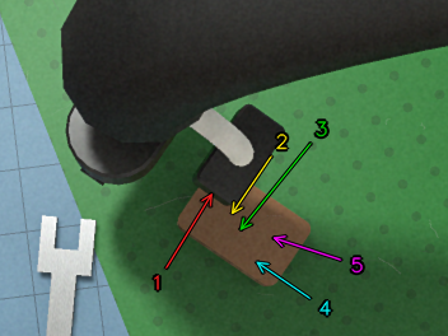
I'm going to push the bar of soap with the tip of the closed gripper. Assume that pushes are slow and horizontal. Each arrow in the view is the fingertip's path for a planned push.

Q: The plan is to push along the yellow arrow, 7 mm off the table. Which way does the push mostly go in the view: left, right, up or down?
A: down

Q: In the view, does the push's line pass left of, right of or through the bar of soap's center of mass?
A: Left of it

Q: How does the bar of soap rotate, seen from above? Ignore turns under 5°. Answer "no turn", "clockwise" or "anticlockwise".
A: anticlockwise
